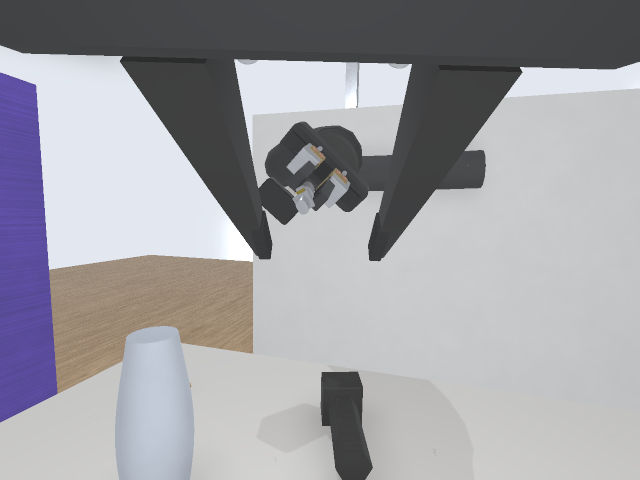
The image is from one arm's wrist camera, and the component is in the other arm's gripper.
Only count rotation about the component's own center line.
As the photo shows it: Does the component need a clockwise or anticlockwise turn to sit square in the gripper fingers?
anticlockwise

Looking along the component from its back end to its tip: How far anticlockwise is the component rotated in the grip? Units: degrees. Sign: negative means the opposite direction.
18
